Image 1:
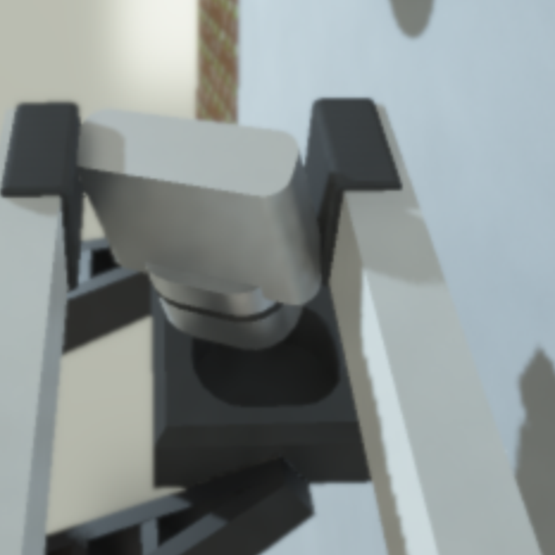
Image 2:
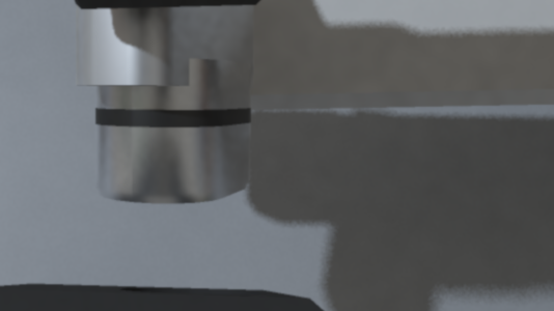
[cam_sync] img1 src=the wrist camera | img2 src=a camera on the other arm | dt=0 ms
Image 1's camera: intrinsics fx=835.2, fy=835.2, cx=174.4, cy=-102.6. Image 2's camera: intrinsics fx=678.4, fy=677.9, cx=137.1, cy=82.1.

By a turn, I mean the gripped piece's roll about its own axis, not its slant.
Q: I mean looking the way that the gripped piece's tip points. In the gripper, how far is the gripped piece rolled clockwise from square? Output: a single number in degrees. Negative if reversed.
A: 23
